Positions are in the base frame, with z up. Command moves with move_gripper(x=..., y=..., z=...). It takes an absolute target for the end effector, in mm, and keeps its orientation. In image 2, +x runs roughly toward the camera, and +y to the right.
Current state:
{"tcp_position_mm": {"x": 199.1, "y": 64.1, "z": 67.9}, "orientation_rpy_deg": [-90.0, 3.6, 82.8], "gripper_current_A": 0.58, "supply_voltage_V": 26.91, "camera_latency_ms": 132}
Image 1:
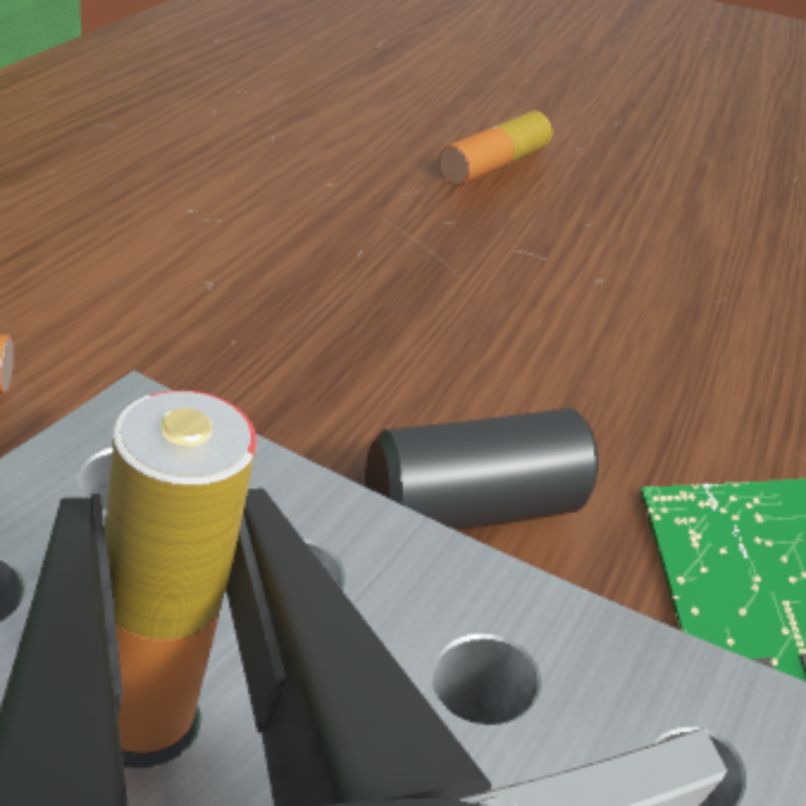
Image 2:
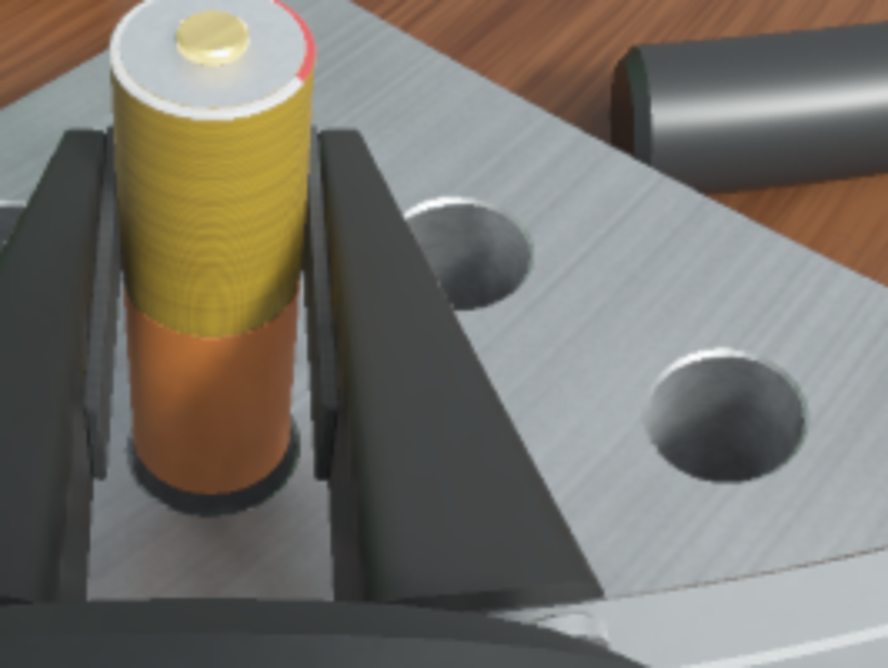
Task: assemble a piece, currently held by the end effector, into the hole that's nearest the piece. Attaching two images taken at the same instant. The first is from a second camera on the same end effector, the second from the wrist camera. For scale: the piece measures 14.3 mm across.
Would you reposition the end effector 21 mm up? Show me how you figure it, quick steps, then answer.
Now at {"x": 199.1, "y": 64.1, "z": 67.9}
Move by {"x": 0.0, "y": 0.0, "z": 21.0}
x: 199.1 + 0.0 = 199.1
y: 64.1 + 0.0 = 64.1
z: 67.9 + 21.0 = 88.9
Answer: move_gripper(x=199.1, y=64.1, z=88.9)

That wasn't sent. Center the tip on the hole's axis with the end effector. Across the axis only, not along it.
move_gripper(x=199.2, y=64.2, z=67.9)
